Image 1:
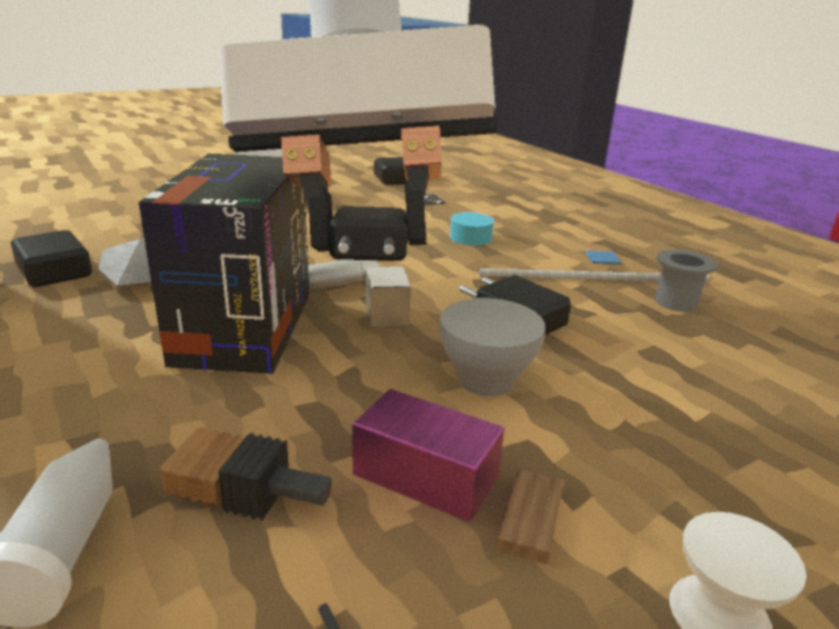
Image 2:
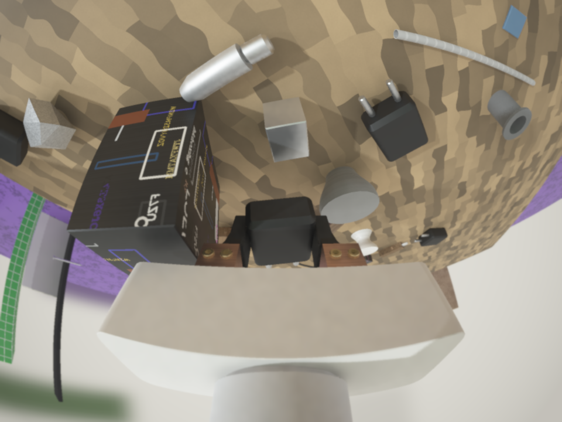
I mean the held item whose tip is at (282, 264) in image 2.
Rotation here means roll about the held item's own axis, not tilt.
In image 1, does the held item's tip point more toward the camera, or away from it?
toward
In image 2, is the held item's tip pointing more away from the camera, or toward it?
away
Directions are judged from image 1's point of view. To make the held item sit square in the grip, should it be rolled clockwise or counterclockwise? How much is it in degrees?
counterclockwise, 6 degrees
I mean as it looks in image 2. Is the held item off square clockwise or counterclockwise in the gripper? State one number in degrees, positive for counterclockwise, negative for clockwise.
6
